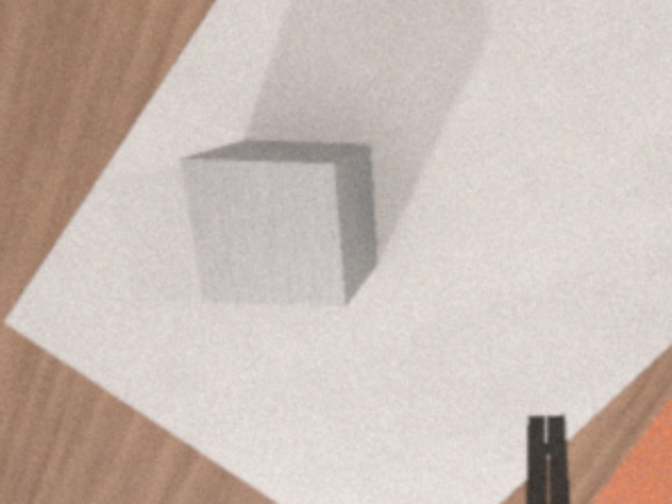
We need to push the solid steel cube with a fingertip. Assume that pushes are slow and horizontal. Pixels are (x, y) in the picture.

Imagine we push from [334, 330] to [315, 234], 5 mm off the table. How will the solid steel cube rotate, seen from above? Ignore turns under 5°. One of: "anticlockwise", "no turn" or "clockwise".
no turn
